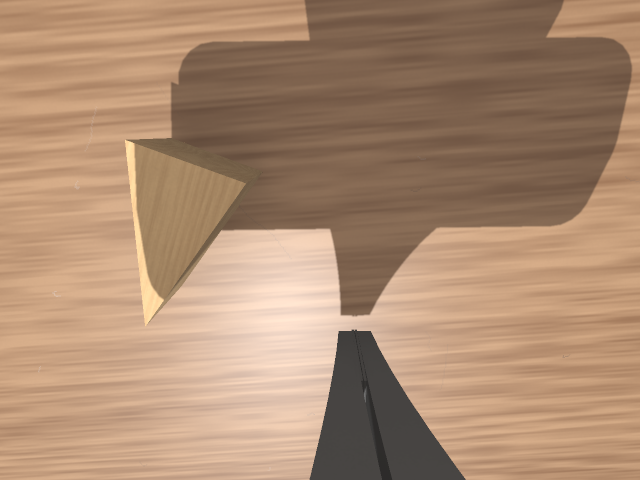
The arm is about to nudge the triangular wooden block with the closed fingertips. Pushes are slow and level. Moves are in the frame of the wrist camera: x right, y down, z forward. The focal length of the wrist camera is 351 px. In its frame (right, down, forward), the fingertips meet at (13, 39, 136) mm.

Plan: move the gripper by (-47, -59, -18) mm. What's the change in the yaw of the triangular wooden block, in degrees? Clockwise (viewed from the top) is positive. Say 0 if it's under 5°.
-38
